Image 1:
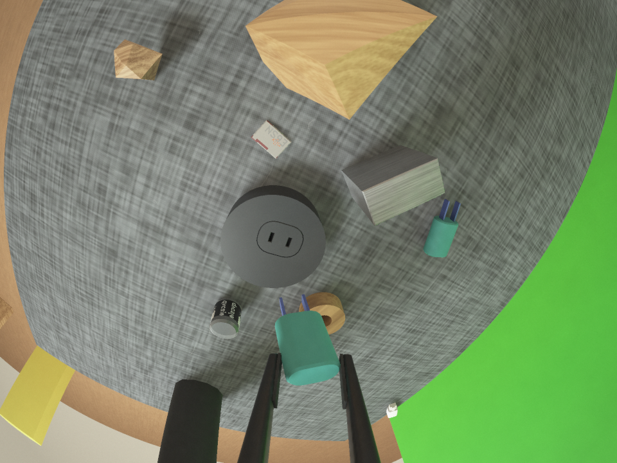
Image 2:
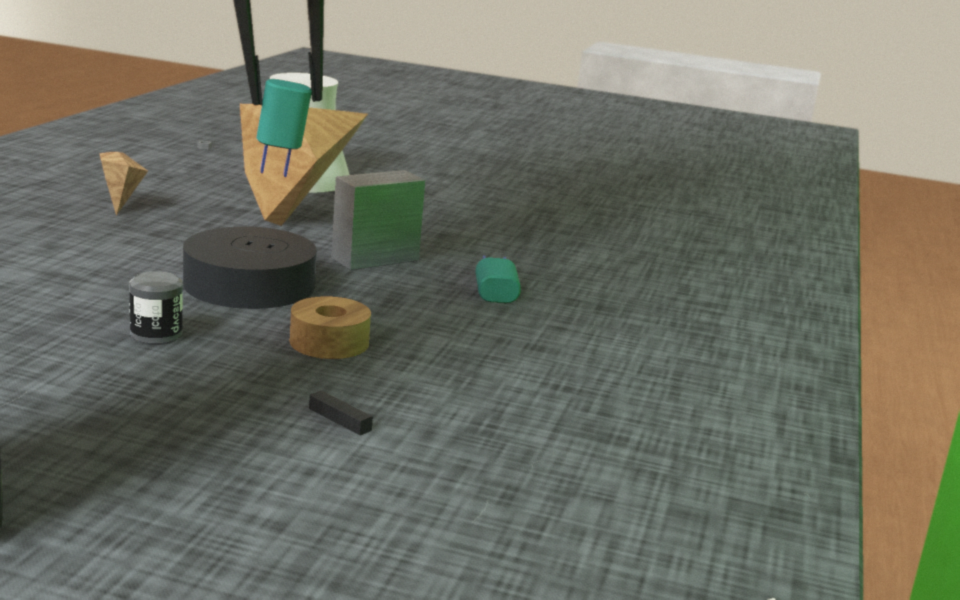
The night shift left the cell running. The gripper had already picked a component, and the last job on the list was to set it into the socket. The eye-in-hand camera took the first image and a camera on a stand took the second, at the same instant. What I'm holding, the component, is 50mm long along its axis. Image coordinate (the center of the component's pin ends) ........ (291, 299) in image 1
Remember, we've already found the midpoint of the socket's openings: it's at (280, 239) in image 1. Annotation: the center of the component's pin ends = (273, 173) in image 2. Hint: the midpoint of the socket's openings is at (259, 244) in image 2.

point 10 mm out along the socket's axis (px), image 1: (280, 247)
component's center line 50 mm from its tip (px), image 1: (314, 374)
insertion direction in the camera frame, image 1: [-0.11, -0.43, 0.90]
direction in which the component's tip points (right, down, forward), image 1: [-0.24, -0.46, 0.85]
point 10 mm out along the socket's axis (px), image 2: (260, 227)
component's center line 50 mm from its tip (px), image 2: (289, 85)
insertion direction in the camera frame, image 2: [-0.09, 0.93, 0.35]
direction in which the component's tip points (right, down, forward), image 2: [-0.23, 0.90, 0.36]
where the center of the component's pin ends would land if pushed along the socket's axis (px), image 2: (270, 253)
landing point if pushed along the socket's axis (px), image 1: (288, 257)
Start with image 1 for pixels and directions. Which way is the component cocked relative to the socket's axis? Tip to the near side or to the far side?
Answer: near side
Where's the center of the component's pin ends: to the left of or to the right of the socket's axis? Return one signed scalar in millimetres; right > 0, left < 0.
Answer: 5.7
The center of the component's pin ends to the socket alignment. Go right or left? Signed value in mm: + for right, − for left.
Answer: -5.7
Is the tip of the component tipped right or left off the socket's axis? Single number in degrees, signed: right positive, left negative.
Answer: -8
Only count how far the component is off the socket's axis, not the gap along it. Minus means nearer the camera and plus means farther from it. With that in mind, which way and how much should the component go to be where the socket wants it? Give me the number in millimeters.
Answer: -14.2 mm
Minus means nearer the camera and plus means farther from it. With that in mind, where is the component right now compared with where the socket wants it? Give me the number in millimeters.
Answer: +14.2 mm
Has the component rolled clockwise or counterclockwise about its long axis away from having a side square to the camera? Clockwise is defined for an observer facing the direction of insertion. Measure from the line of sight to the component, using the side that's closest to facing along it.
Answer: clockwise
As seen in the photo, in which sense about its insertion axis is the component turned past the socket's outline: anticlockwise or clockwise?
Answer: anticlockwise
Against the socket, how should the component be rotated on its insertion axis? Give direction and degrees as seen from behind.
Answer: Clockwise 20°
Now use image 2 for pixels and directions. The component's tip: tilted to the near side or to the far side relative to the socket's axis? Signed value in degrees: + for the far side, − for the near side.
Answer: 2
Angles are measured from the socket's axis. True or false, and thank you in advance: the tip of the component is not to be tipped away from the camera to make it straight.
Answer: True
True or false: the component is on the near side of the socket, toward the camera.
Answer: True
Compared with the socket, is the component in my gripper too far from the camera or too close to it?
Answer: It's too close to the camera.
